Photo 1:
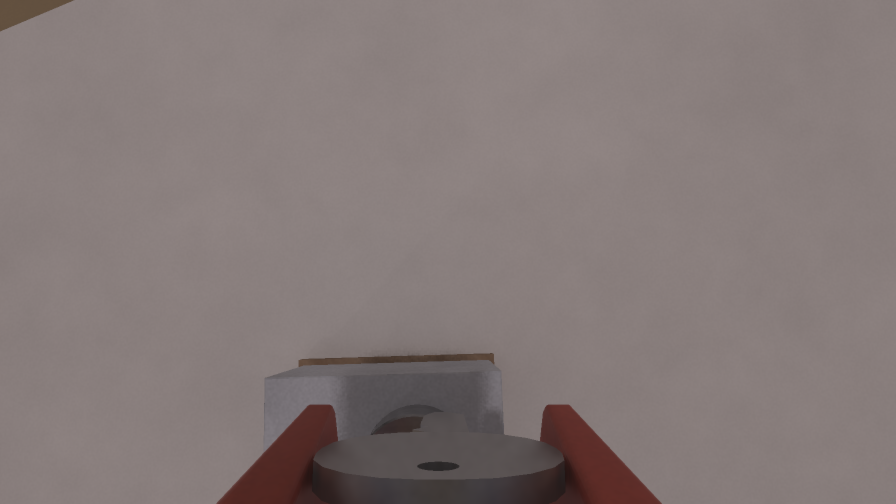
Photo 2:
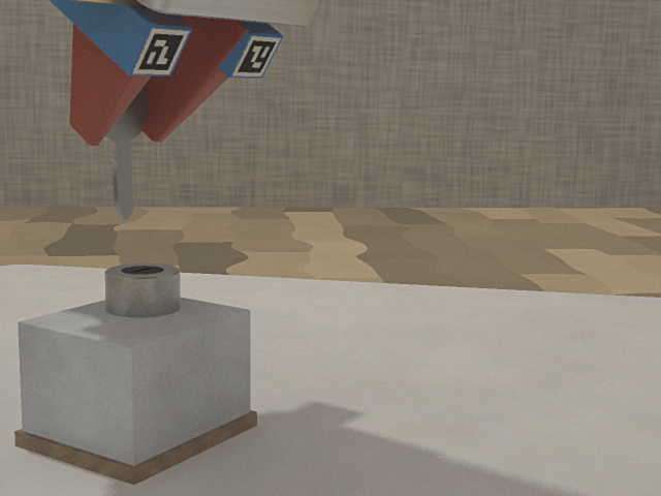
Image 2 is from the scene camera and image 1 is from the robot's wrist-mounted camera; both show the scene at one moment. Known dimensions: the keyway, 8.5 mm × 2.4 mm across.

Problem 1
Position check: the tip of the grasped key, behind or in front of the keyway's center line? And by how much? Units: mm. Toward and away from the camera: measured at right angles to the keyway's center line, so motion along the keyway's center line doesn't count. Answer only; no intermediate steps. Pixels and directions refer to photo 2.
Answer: behind, 14.0 mm

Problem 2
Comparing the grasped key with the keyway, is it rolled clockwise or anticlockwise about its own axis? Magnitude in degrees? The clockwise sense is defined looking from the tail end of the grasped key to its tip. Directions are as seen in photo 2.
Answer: clockwise, 2 degrees

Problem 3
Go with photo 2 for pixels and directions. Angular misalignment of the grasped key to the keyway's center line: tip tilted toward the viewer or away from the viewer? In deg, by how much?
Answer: toward, 2 degrees

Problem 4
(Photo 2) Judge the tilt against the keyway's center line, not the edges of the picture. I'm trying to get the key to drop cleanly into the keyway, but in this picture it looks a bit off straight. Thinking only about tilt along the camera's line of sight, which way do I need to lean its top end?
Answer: Toward the camera

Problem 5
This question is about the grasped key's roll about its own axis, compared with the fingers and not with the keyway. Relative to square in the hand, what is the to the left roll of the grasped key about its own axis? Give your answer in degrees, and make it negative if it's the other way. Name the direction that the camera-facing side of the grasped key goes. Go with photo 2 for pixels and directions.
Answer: 0

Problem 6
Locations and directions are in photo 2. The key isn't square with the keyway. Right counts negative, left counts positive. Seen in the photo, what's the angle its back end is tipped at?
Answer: 2°

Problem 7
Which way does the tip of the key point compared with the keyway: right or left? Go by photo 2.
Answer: Right

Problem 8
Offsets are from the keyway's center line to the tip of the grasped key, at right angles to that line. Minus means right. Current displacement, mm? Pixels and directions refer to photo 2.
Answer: 5.9 mm
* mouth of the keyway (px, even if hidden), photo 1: (414, 475)
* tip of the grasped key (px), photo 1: (440, 417)
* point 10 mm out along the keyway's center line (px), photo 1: (411, 491)
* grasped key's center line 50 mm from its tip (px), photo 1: (438, 489)
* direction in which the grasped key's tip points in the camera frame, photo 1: [0.01, 0.19, 0.98]
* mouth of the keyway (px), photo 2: (142, 270)
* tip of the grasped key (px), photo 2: (123, 219)
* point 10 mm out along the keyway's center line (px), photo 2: (142, 240)
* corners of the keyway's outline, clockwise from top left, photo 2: (130, 271), (148, 267), (154, 268), (136, 272)
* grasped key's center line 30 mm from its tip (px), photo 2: (118, 131)
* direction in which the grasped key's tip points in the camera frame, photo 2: [0.02, 0.99, 0.15]
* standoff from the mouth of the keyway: 14.9 mm
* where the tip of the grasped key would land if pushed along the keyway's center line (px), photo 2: (124, 262)
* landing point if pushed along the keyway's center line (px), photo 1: (441, 405)
